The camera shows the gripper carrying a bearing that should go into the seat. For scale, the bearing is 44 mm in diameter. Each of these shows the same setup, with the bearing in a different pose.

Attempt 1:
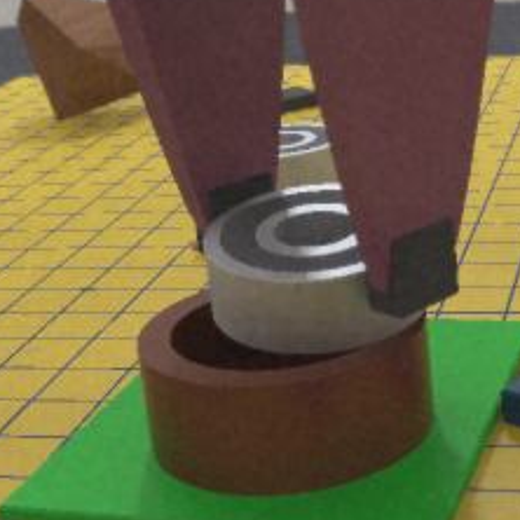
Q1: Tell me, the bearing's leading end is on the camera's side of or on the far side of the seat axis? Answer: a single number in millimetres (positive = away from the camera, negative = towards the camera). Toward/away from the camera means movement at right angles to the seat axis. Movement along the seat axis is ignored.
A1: 4.2

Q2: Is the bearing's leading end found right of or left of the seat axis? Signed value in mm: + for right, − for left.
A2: 8.4

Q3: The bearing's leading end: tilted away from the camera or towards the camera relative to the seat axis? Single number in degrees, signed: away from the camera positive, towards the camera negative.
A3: 7

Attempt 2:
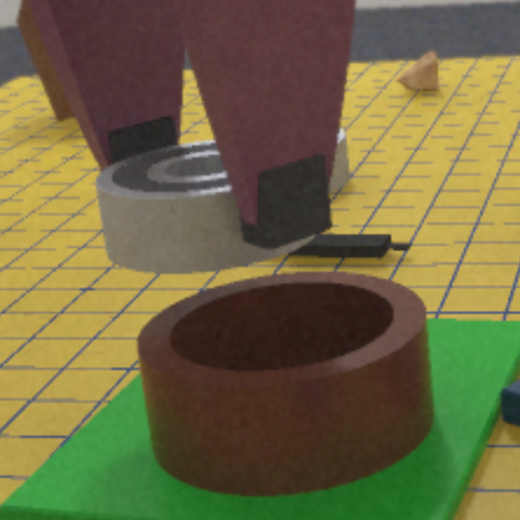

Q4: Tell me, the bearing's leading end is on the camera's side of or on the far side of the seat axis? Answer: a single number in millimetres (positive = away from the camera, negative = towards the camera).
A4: 17.8

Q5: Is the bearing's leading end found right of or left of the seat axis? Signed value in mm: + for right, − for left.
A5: -11.5

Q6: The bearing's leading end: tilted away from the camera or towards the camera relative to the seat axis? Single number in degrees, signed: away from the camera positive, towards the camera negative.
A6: -1

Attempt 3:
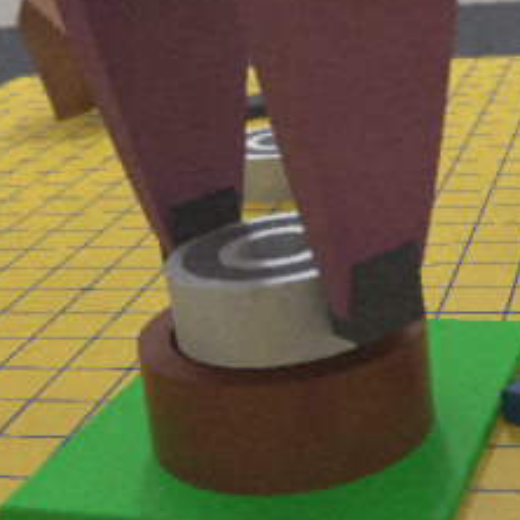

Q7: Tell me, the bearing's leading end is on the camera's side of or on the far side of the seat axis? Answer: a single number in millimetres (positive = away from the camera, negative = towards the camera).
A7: -5.1

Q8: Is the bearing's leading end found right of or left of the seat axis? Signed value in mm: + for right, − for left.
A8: 1.7

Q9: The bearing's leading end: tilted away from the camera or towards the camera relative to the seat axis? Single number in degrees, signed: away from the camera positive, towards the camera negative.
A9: -1

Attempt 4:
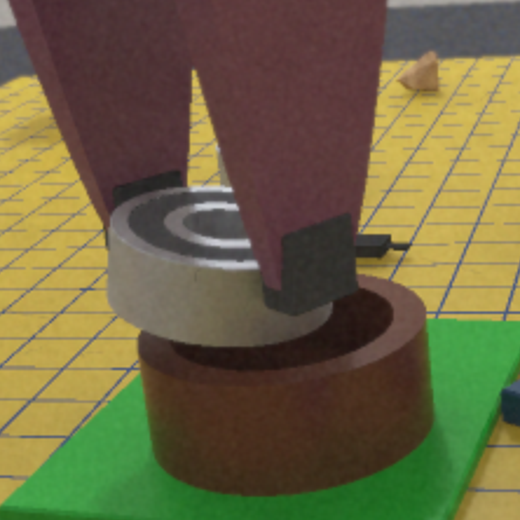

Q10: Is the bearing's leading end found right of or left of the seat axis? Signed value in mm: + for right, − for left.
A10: -11.3

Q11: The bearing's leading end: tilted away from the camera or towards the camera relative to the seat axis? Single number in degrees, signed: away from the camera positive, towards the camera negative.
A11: 4

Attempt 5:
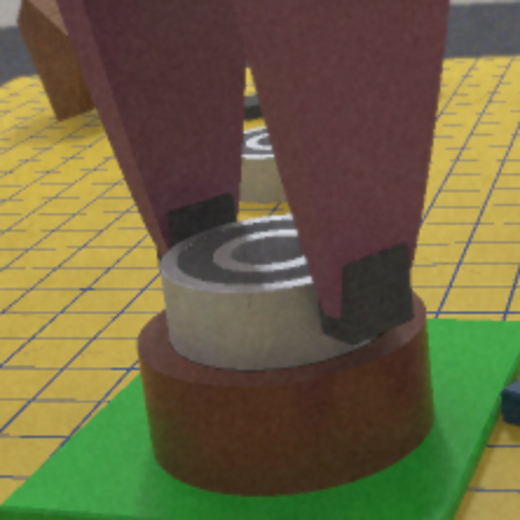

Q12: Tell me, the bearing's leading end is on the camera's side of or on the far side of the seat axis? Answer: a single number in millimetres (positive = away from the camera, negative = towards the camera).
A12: 0.0

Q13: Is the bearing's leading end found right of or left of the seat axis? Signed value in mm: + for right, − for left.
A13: -0.1

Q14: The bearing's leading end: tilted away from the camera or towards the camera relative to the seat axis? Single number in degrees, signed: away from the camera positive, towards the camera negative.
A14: 0

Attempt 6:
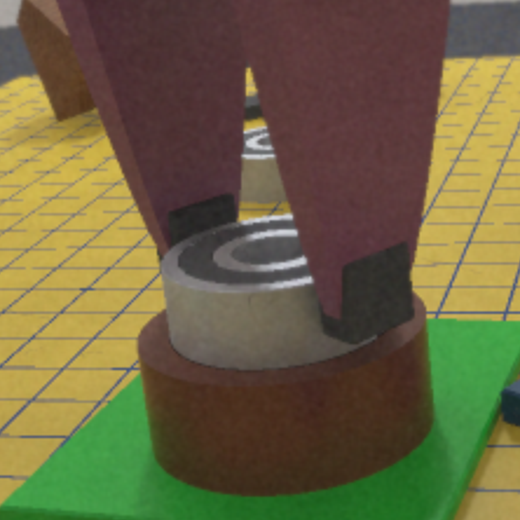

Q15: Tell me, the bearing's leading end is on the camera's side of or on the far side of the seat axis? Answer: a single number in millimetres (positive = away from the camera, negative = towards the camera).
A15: 0.0

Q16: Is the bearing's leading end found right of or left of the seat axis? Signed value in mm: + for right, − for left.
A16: 0.0

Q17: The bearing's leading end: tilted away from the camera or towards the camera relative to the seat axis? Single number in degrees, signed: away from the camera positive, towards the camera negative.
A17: 0

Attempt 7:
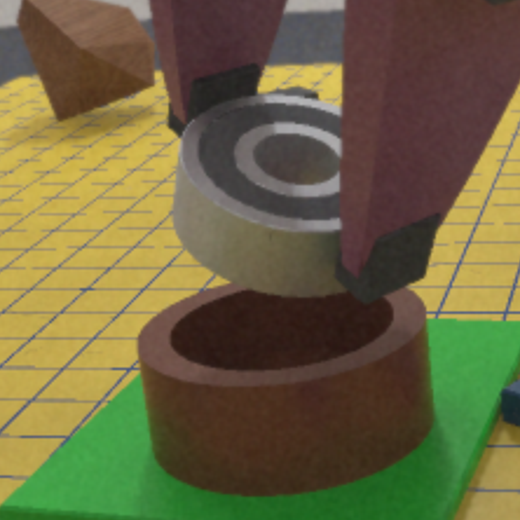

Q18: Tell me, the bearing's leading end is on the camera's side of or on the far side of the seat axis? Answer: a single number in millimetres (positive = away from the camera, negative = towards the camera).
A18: 2.1

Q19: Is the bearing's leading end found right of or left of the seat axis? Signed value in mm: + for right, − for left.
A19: 2.9

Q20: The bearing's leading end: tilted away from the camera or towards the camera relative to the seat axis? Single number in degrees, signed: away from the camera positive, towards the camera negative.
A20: 21

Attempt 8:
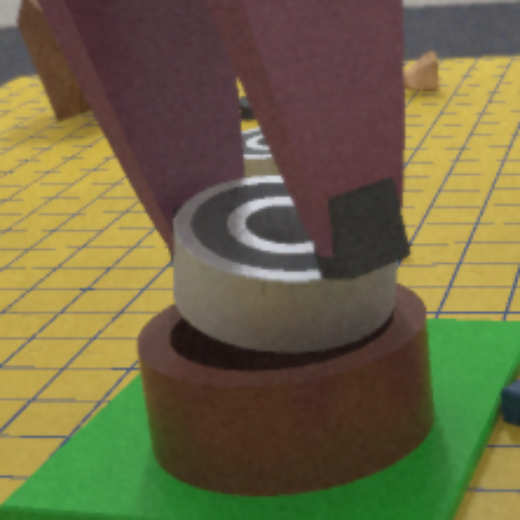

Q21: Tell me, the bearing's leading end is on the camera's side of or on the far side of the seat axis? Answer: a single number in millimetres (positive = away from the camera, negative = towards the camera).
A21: 3.8

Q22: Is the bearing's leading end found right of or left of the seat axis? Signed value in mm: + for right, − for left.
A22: 1.3

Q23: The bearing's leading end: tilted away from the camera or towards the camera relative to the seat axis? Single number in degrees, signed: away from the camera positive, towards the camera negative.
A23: 10
